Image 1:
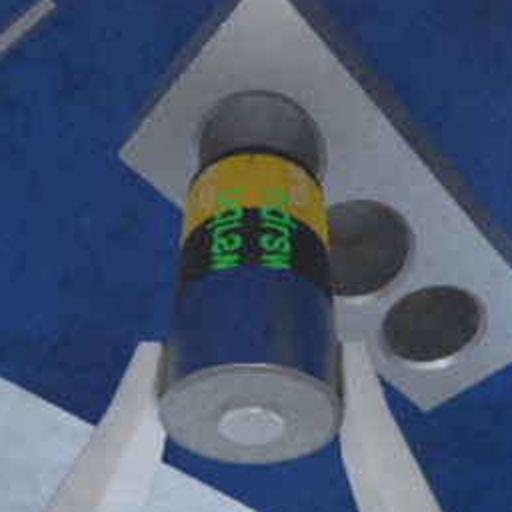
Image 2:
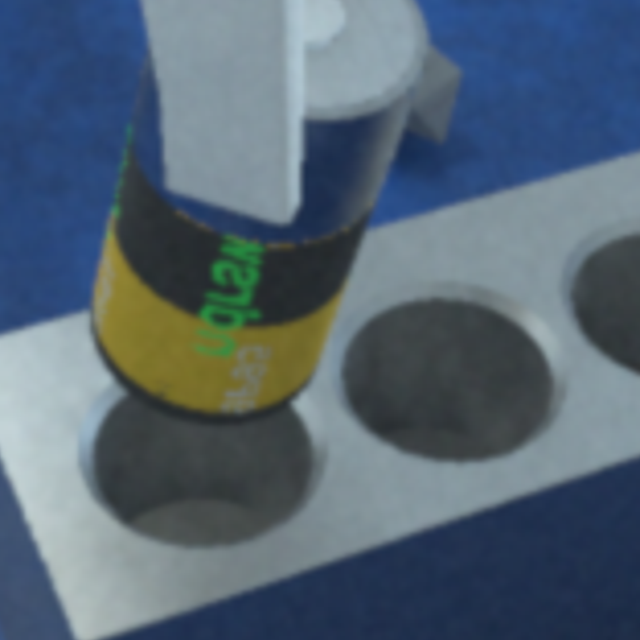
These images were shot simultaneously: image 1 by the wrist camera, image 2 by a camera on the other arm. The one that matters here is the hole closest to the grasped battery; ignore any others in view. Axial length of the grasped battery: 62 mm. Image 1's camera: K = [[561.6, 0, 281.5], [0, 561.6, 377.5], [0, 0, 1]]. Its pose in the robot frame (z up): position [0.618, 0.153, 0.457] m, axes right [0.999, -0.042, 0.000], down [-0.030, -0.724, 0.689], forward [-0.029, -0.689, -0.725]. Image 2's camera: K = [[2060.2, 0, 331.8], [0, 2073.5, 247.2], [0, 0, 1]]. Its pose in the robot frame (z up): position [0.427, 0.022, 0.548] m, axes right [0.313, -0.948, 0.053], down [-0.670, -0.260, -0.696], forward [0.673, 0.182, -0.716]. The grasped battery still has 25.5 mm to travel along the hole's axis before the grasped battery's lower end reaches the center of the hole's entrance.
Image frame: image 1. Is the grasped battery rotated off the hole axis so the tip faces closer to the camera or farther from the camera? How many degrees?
10° closer
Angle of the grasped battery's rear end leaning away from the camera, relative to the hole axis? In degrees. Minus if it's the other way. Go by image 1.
10
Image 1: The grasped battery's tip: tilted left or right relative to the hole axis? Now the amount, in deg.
2° left
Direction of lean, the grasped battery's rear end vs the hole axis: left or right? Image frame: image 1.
right
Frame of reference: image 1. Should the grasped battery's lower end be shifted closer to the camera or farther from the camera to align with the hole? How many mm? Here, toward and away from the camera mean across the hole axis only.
0.2 mm closer
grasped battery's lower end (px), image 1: (255, 207)
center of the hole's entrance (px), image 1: (258, 163)
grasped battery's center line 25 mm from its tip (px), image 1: (254, 279)
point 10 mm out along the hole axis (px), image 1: (257, 179)
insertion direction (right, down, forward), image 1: [0.00, -0.69, 0.72]
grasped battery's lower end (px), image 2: (206, 331)
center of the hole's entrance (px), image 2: (203, 445)
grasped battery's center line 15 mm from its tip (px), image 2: (225, 263)
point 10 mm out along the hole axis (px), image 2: (203, 402)
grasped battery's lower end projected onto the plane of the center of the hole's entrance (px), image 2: (204, 445)
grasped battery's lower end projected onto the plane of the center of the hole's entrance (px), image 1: (259, 163)
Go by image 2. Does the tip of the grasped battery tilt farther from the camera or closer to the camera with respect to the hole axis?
farther
